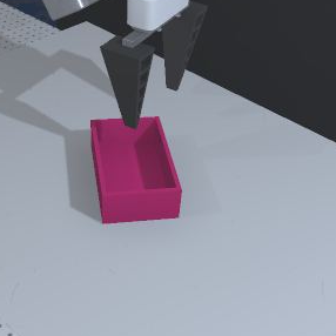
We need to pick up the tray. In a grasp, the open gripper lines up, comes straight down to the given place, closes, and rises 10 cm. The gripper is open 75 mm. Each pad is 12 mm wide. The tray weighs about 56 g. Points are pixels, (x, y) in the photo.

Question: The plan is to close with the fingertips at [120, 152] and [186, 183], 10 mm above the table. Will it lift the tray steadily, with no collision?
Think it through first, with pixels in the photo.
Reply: Way in: clear.
The fingers overlap it by 23 mm from their tips.
Width at the pads: 21 mm
Once gripped, the pads press on it head-on.
Weight: about 56 g
Center of mass: [132, 170], 32 mm horizontally from the middle of where it's gripped
The pads can hold that.
Answer: Yes.
